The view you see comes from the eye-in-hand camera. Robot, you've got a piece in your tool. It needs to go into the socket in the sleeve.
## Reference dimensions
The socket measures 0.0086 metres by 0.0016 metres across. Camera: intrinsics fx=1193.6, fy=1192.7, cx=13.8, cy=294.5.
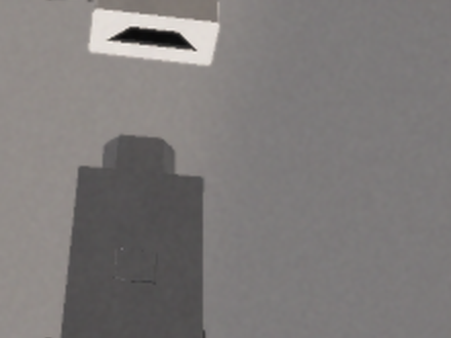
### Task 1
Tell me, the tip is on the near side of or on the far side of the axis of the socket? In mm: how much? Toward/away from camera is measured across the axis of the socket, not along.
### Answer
far side, 6.2 mm
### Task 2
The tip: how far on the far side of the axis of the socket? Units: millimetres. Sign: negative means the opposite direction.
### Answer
6.2
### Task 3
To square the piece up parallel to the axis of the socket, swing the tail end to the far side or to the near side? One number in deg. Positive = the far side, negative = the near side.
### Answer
-3
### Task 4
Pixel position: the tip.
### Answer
(140, 140)
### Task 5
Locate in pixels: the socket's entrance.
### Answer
(153, 37)
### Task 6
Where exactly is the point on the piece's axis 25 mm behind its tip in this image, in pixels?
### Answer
(130, 321)
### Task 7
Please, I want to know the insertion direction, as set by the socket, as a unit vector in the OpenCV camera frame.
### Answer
[0.11, -0.72, 0.68]
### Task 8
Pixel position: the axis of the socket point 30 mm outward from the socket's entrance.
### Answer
(144, 229)
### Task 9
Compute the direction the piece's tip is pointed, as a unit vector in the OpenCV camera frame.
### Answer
[0.11, -0.75, 0.65]
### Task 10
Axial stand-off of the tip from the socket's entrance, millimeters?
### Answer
9.8 mm
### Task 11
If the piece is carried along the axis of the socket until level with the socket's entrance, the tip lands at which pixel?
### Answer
(143, 84)
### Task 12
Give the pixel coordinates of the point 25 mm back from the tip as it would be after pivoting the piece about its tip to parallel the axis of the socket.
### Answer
(131, 313)
